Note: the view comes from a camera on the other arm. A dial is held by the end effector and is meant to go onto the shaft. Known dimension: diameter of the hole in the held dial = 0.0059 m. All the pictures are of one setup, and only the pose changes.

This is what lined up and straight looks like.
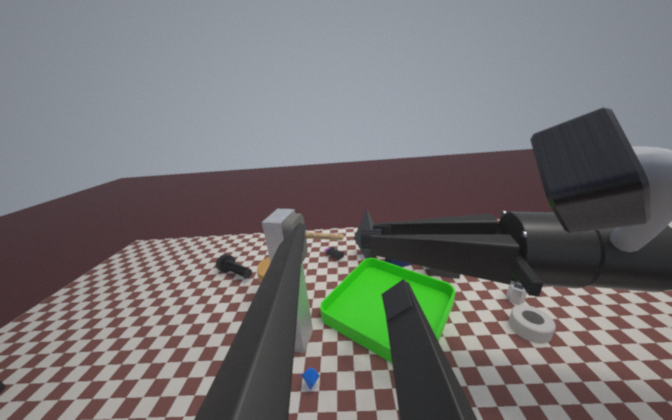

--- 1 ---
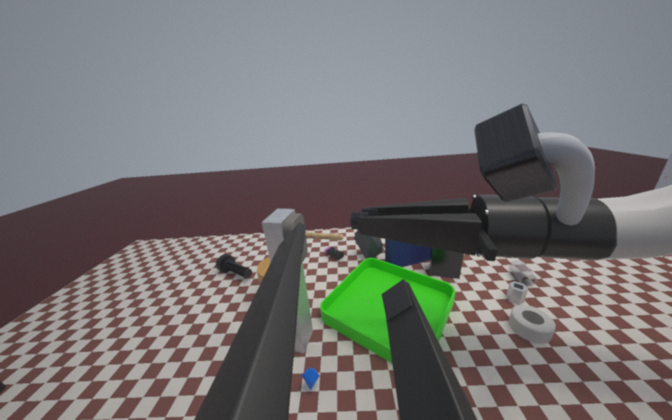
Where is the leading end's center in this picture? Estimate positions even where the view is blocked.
[352, 220]

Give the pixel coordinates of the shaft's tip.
[343, 237]

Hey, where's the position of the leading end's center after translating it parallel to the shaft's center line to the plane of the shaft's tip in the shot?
[349, 220]

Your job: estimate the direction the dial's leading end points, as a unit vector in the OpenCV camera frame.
[-0.97, -0.03, 0.25]

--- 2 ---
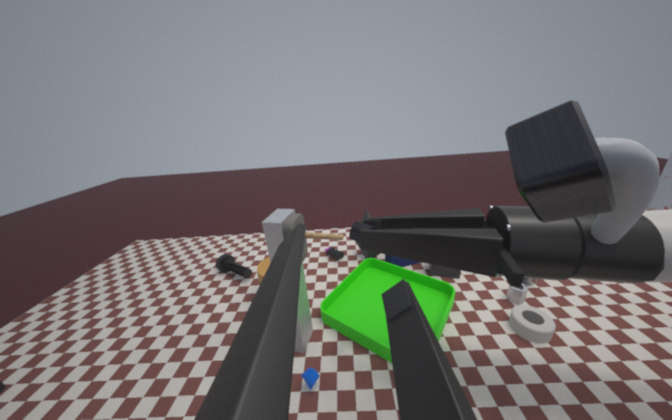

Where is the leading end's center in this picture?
[353, 230]

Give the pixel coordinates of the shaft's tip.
[343, 237]

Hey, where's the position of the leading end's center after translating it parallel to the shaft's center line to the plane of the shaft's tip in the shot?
[344, 229]

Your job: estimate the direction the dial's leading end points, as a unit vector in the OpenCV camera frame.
[-0.85, -0.30, 0.43]

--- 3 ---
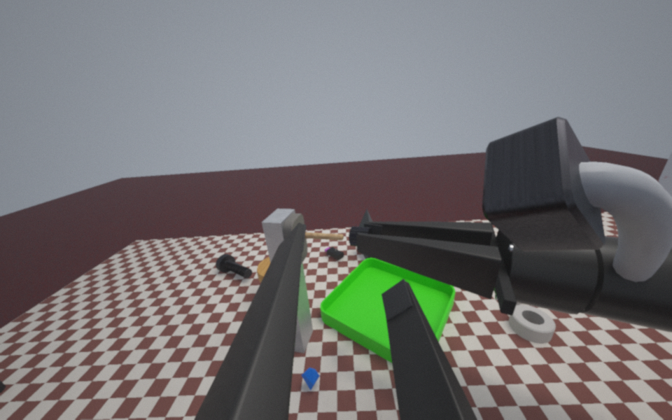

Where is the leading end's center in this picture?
[351, 236]

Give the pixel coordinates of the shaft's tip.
[343, 237]

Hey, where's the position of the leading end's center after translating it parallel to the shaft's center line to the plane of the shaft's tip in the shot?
[343, 235]

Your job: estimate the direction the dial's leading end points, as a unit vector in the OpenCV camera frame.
[-0.92, -0.03, 0.40]
